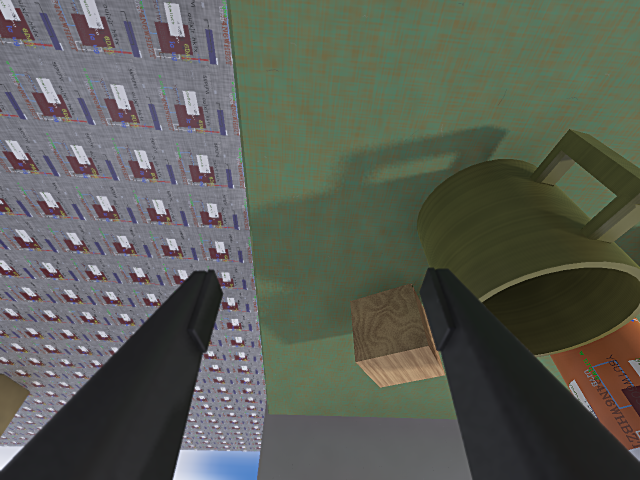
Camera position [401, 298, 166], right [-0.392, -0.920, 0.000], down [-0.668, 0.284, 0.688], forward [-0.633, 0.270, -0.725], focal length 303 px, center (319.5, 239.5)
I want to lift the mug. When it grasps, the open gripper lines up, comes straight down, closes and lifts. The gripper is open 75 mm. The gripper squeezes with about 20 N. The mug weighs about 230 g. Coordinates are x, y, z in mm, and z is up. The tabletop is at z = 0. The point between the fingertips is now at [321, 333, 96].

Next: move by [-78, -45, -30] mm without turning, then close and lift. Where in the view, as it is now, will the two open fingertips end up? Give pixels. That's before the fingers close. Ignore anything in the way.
[380, 299] and [514, 298]

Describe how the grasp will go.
It's held firmly, and lifts cleanly.
